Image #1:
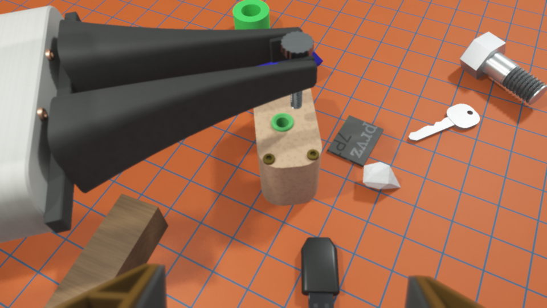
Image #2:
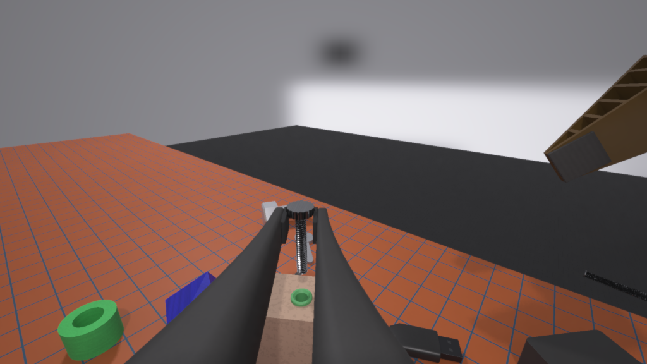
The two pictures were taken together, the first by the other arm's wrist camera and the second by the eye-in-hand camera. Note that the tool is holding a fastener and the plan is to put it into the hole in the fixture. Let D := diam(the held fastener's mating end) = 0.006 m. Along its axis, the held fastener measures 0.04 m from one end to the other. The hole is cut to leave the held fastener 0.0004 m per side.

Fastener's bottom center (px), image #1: (296,105)
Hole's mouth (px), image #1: (282,120)
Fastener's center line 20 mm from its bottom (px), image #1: (296,76)
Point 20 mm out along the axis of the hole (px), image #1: (281,94)
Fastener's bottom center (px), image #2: (302,271)
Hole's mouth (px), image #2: (301,295)
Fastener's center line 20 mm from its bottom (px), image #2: (301,240)
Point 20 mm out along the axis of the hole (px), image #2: (300,265)
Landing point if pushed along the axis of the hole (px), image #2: (302,286)
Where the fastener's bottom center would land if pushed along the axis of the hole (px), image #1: (296,118)
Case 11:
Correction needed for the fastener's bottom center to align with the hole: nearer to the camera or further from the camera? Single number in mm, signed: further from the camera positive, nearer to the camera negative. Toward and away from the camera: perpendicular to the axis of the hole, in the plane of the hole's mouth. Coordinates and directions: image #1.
-1.7
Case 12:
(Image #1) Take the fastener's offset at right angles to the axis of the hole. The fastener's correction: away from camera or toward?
Toward the camera.
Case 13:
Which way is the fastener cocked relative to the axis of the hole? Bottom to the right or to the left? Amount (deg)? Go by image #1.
0.0 degrees
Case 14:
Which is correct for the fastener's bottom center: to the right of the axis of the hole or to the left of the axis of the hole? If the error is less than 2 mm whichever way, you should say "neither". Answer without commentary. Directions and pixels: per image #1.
Right
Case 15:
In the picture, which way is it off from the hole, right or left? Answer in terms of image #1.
right
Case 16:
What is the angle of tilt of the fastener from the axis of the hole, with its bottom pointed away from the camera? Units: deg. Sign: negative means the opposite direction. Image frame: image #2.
-0.2
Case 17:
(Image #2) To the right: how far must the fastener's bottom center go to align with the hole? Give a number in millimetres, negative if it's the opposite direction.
-0.7
